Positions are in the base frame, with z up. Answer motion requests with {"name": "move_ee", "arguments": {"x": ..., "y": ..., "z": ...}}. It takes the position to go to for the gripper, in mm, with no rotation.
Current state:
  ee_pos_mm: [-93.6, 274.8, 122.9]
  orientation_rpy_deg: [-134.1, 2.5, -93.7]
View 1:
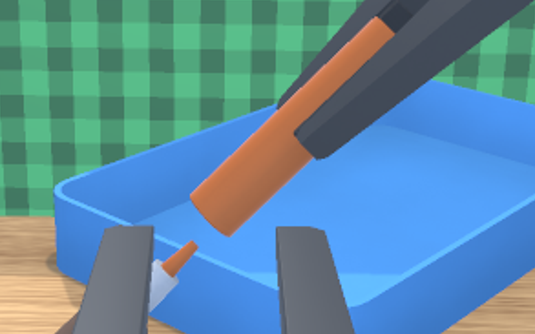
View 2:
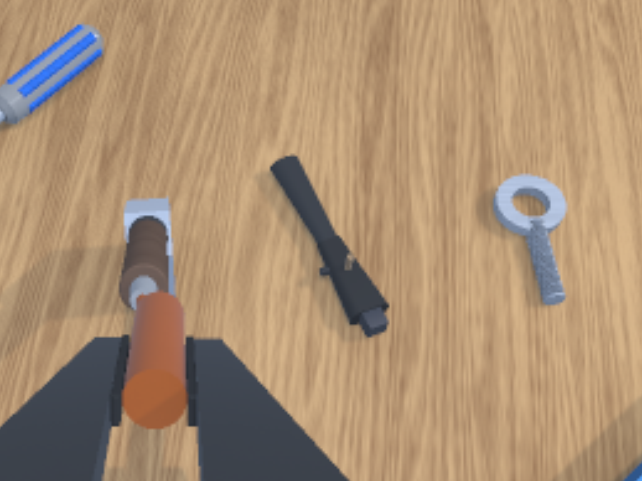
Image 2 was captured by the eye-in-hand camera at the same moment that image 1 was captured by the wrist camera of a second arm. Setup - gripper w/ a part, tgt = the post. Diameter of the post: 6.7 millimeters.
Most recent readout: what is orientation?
[-134.1, 2.5, -93.7]
